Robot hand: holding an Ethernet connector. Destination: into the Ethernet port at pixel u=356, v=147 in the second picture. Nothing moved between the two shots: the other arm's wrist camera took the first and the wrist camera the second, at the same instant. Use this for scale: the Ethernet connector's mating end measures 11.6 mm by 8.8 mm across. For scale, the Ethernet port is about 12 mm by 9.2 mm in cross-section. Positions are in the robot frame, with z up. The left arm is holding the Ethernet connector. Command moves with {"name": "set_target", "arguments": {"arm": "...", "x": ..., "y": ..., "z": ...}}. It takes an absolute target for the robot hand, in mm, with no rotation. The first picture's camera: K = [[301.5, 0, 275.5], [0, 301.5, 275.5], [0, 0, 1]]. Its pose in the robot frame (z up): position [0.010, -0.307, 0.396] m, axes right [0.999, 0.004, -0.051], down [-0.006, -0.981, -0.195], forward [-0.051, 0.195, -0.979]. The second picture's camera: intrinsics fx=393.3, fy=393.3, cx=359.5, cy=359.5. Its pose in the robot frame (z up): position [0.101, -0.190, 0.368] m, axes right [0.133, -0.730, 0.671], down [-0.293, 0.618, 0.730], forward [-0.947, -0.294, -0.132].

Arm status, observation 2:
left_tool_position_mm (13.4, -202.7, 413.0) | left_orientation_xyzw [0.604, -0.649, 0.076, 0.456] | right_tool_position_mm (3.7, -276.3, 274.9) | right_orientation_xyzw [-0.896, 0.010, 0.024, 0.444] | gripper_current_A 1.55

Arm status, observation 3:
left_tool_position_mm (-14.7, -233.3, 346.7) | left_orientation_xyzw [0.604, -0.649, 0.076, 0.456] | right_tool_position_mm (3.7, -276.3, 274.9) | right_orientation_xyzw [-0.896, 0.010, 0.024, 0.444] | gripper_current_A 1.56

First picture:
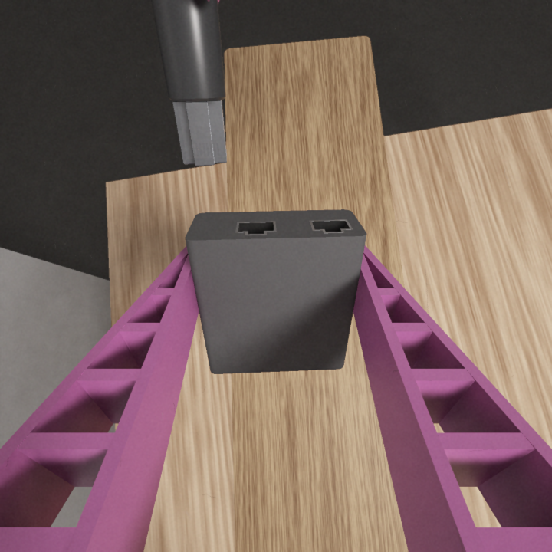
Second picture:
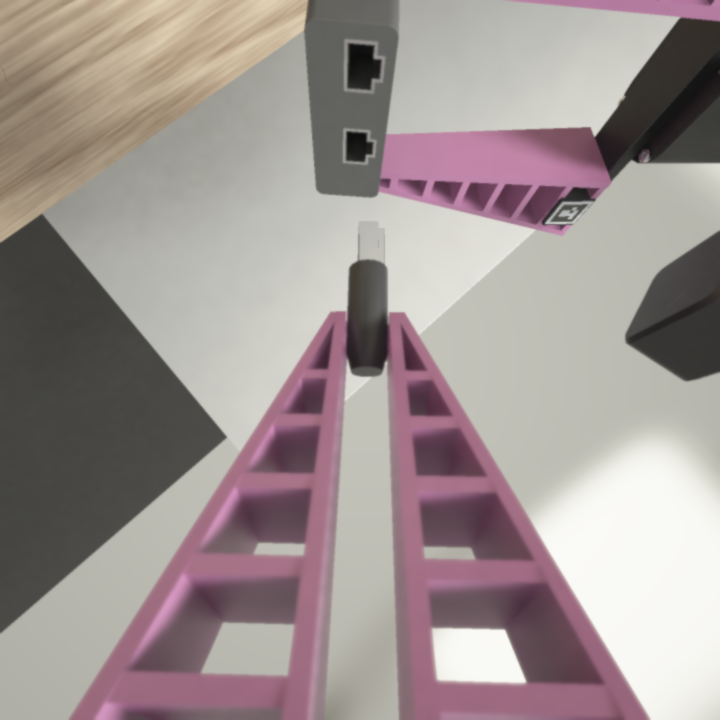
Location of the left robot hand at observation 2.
(13.4, -202.7, 413.0)
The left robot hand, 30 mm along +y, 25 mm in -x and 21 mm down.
{"name": "set_target", "arguments": {"arm": "left", "x": -39.7, "y": -203.3, "z": 325.7}}
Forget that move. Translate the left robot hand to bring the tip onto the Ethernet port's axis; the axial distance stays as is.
{"name": "set_target", "arguments": {"arm": "left", "x": -2.2, "y": -228.6, "z": 341.4}}
